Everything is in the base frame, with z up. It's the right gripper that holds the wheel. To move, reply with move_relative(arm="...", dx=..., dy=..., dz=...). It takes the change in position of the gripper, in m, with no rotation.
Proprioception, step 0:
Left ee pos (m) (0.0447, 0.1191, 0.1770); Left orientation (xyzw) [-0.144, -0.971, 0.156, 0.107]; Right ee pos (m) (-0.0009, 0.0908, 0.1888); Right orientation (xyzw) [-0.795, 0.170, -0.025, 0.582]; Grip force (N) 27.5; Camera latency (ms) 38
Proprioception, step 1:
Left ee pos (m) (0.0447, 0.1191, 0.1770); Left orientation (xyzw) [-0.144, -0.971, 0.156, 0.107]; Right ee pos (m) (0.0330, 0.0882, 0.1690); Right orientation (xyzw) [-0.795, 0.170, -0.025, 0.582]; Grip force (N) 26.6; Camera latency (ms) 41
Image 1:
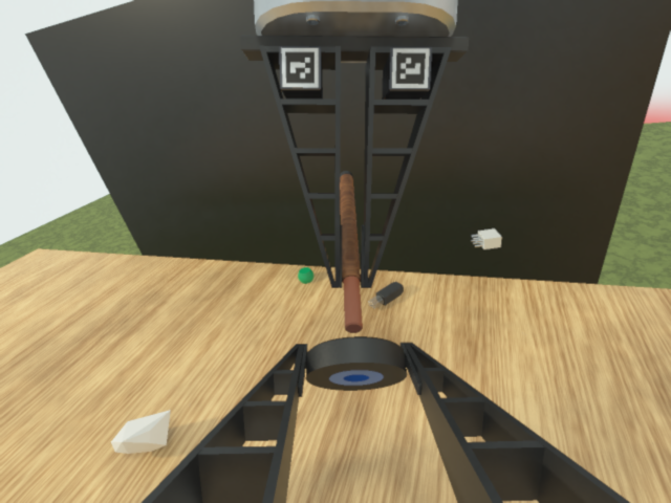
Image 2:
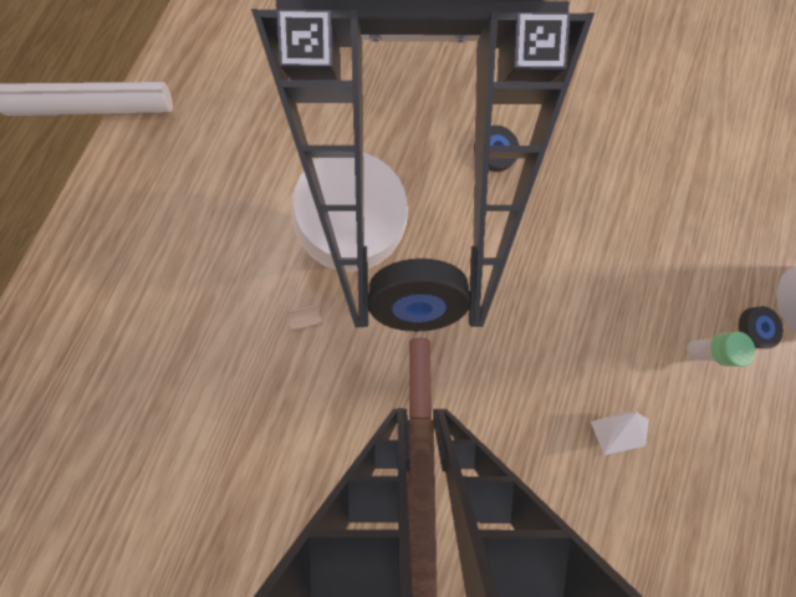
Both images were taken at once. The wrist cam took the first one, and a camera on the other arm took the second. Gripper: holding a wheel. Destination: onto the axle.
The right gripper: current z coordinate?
0.1690
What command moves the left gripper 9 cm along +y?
move_relative(arm="left", dx=0.0000, dy=0.0900, dz=0.0000)
